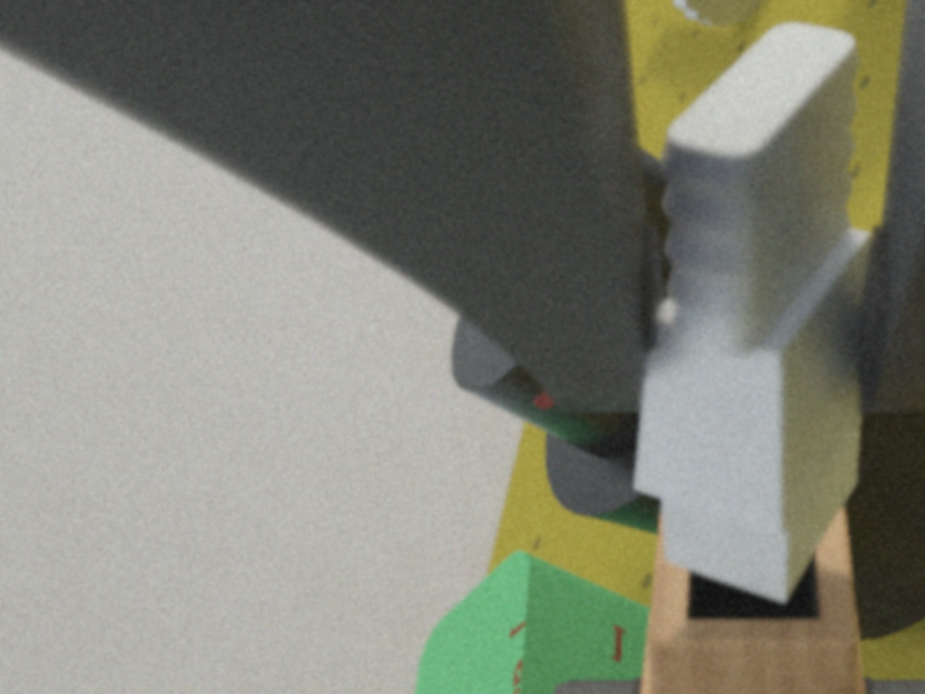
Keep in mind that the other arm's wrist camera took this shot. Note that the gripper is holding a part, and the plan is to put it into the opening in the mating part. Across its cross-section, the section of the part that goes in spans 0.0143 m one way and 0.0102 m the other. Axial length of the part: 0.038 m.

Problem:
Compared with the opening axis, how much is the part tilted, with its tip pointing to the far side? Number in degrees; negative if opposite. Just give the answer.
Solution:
+11
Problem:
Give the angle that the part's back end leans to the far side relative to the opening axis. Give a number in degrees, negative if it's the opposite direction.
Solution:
-11
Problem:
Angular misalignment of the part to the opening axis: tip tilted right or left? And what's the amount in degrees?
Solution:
0 degrees
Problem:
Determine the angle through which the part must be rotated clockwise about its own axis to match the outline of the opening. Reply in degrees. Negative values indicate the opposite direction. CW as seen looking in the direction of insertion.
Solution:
-25
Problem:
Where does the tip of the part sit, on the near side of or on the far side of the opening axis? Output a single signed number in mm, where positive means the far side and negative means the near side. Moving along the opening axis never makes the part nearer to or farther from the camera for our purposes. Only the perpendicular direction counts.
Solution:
-2.2
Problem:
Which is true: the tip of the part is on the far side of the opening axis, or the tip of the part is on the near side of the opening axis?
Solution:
Near side
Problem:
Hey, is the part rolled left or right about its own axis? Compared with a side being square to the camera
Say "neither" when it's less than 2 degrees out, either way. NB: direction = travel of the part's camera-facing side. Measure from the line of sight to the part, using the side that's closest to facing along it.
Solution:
Left
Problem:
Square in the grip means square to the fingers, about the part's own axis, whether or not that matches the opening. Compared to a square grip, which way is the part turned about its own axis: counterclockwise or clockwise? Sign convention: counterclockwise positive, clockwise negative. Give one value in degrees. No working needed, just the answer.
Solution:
-25
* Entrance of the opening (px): [753, 565]
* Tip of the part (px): [763, 526]
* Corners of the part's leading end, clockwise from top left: [744, 457], [851, 491], [784, 602], [670, 563]
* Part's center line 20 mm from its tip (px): [764, 324]
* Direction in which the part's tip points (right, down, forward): [0.00, 0.74, 0.67]
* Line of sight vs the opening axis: 54 degrees
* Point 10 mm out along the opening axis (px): [753, 463]
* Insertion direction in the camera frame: [0.00, 0.85, 0.52]
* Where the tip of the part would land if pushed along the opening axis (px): [763, 581]
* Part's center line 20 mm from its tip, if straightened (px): [764, 297]
